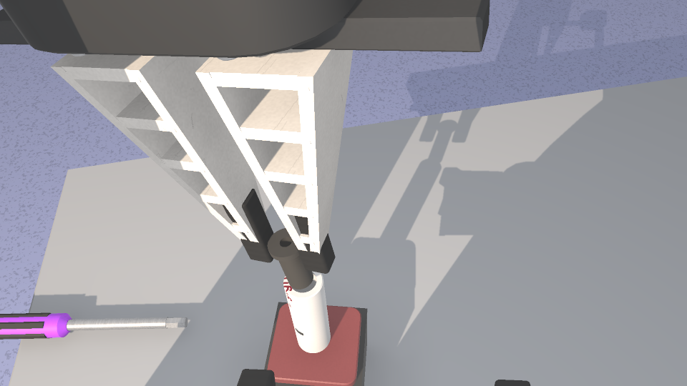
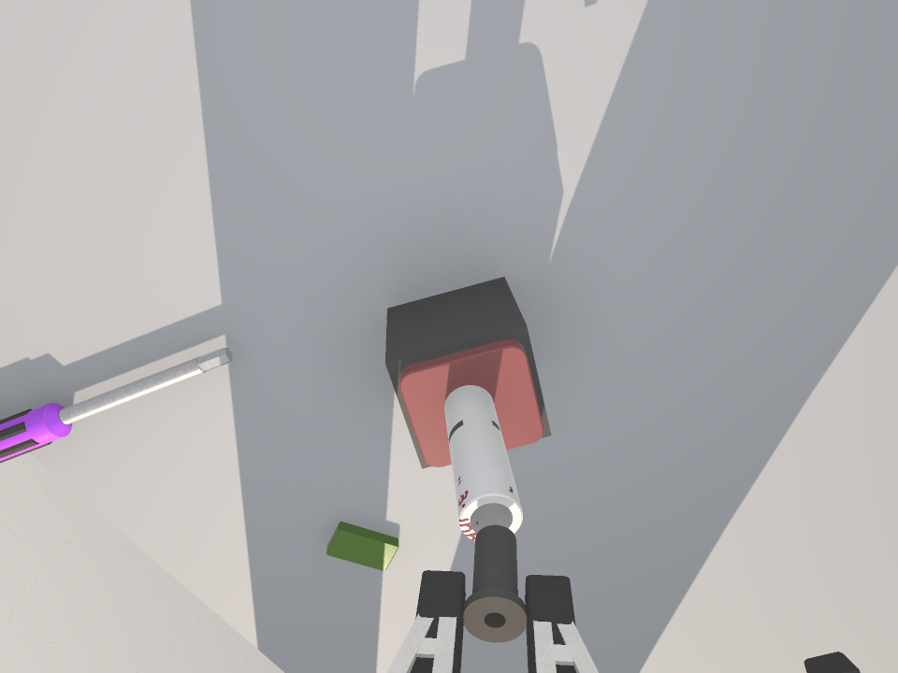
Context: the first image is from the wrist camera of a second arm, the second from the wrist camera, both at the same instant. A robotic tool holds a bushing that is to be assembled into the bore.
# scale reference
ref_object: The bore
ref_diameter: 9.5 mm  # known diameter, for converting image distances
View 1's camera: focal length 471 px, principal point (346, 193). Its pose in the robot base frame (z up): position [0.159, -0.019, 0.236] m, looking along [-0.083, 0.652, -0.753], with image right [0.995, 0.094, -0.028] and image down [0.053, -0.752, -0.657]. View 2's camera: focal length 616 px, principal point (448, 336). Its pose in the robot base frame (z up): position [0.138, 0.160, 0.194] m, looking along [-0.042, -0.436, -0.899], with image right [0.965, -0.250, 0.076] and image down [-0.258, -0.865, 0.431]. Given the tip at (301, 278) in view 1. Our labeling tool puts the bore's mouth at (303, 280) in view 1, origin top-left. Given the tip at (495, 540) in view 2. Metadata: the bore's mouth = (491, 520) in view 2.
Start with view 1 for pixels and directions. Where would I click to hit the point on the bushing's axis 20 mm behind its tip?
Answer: (285, 242)
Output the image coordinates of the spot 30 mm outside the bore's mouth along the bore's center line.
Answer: (293, 229)
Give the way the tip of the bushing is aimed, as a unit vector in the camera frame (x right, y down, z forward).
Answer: [0.17, 0.69, 0.70]
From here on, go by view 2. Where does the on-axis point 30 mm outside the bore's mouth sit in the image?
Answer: (515, 640)
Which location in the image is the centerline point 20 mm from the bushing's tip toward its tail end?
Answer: (494, 619)
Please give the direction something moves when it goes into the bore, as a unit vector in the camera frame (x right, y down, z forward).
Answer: [-0.08, -0.43, 0.90]
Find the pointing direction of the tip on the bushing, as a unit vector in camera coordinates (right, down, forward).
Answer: [0.08, -0.42, 0.90]
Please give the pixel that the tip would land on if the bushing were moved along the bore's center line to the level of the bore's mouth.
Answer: (492, 526)
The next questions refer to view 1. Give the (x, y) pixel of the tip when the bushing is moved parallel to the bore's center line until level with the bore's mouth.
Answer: (302, 285)
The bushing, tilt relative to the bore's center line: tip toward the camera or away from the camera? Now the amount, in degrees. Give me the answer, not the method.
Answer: toward, 5.3°
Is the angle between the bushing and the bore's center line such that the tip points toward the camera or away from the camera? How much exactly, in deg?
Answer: toward, 5.3°
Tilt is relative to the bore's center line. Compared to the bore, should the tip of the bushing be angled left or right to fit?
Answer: Left.
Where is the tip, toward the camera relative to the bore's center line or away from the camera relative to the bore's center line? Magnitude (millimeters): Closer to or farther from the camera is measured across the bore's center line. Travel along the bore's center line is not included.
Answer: toward, 1.7 mm
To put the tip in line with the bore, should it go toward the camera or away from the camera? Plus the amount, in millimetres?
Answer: away, 1.7 mm
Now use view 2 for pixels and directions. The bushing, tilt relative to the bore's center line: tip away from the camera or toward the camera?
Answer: away
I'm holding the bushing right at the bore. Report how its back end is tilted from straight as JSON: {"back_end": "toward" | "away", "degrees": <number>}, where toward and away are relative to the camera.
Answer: {"back_end": "toward", "degrees": 2.2}
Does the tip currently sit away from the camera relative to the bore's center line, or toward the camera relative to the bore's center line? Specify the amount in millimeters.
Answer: away, 1.8 mm
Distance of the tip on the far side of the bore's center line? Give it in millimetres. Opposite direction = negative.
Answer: +1.8
